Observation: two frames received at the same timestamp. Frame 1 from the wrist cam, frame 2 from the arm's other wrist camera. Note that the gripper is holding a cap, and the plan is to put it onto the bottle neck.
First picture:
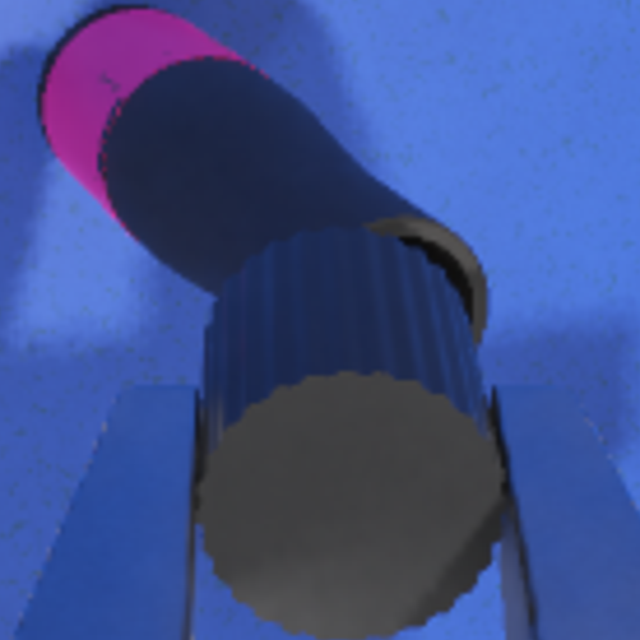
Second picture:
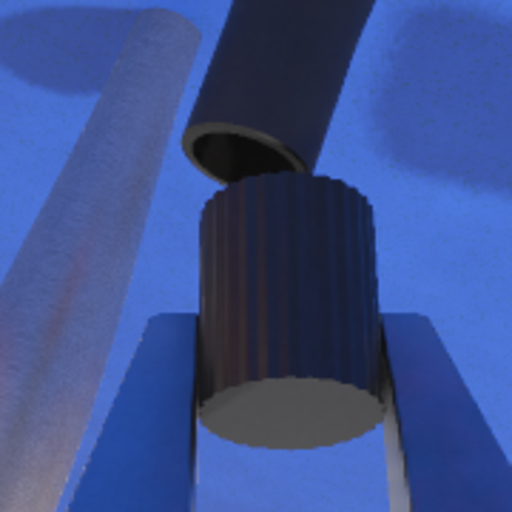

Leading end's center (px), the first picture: (337, 352)
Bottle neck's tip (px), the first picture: (395, 317)
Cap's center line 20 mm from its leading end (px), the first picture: (348, 476)
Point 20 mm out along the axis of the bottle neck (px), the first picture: (499, 403)
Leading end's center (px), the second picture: (286, 219)
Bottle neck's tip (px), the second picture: (244, 163)
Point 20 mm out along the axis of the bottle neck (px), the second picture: (191, 312)
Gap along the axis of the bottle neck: 6 mm
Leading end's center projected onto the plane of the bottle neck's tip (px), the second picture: (300, 178)
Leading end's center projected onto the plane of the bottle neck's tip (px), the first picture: (312, 329)
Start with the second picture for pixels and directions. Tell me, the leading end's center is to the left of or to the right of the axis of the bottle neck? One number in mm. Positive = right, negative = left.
+7
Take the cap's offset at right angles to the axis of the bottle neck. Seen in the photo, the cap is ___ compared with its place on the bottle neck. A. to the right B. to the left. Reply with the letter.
A
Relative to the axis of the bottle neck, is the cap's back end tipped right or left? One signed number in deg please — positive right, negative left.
+17
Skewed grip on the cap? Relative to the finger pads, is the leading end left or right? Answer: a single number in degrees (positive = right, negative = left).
0
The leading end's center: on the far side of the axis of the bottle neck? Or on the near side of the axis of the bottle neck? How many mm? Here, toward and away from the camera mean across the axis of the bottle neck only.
Near side, 1 mm
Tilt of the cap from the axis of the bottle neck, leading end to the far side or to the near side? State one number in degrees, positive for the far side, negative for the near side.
+8
